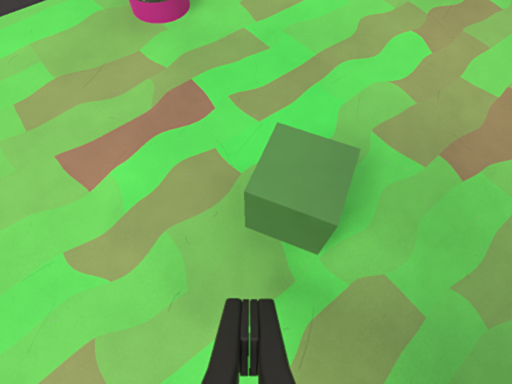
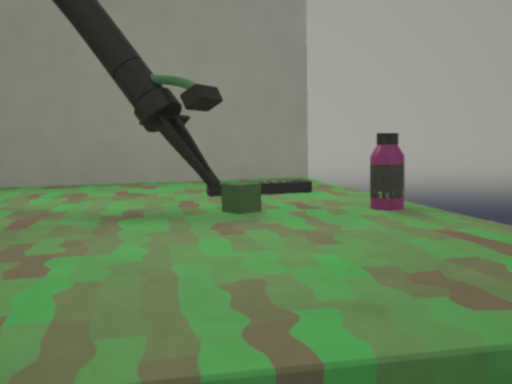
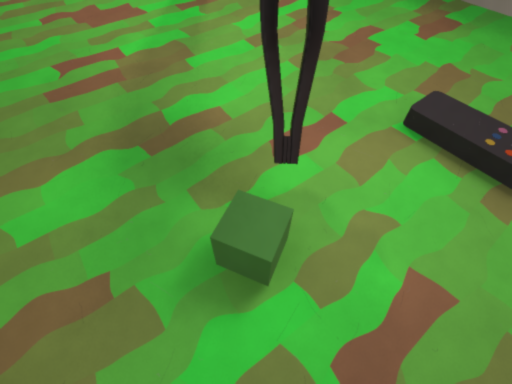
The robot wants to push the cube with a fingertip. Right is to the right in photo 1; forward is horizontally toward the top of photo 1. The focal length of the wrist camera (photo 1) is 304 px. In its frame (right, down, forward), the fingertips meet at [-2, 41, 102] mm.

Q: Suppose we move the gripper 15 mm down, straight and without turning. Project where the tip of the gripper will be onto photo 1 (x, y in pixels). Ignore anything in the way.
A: [249, 319]

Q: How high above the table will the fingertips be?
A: 16 mm

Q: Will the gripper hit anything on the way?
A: No.
